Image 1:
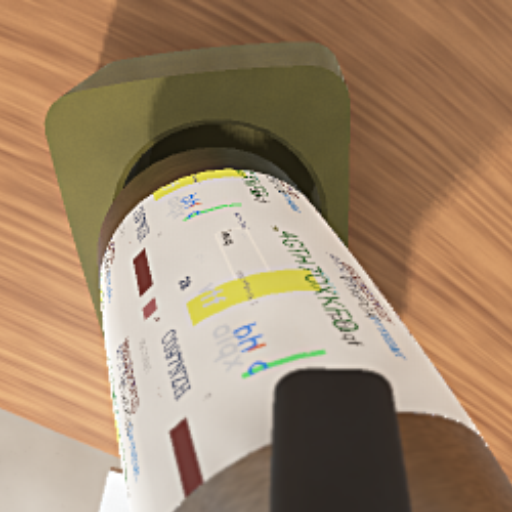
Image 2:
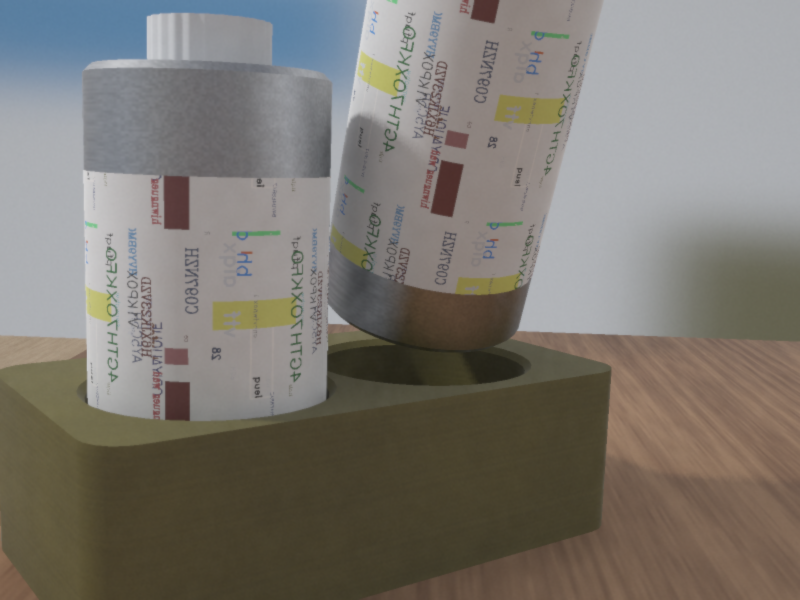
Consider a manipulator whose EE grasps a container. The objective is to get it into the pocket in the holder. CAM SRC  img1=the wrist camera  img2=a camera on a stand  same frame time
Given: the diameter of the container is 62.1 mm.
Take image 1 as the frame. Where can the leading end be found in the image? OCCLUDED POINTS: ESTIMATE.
[204, 245]
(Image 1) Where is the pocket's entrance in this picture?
[218, 221]
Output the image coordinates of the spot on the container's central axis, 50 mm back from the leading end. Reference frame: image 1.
[247, 348]
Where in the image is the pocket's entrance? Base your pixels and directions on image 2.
[421, 359]
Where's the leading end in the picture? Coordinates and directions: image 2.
[419, 306]
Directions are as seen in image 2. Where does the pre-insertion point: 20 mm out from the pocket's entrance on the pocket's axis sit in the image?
[423, 295]
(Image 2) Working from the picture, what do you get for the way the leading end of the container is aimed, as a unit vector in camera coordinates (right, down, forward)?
[-0.18, 0.89, 0.41]
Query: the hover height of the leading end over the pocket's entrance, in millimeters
16.3 mm
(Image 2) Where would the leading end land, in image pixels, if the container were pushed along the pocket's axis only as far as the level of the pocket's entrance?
[417, 358]
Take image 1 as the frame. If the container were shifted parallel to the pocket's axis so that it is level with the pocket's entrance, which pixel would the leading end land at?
[211, 221]
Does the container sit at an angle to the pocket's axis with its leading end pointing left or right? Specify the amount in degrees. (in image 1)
left, 17.4°
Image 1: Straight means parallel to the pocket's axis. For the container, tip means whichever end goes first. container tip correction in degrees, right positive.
17.4
